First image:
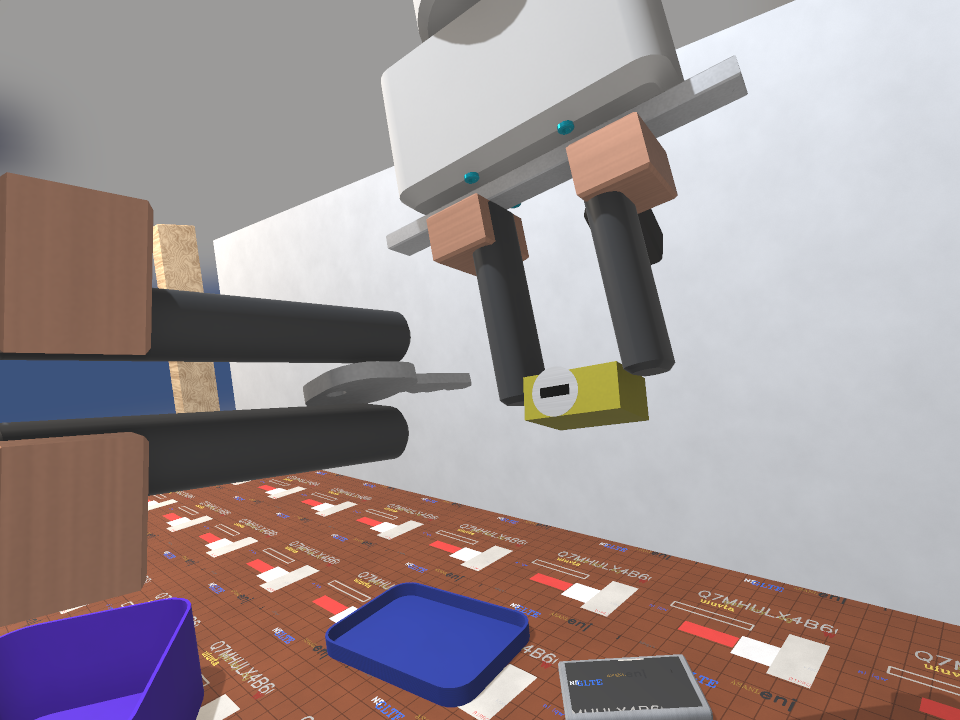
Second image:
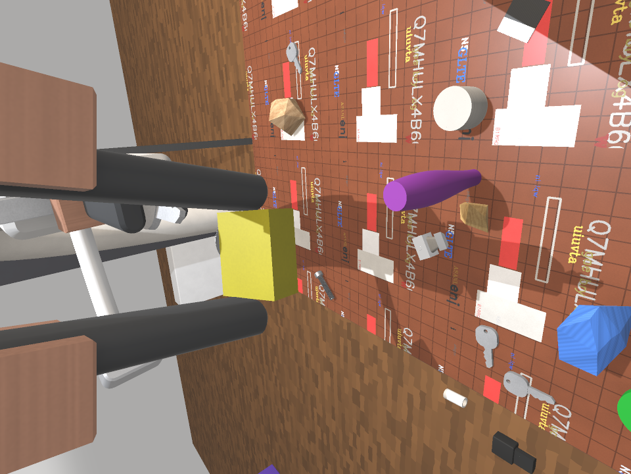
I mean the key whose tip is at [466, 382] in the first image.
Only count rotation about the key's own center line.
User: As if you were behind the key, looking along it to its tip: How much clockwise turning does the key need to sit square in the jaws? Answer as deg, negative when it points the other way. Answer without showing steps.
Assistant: +20
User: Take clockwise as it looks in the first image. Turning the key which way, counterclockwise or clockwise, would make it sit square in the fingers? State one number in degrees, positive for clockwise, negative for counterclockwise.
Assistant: +20
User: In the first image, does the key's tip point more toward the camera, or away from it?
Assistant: Away
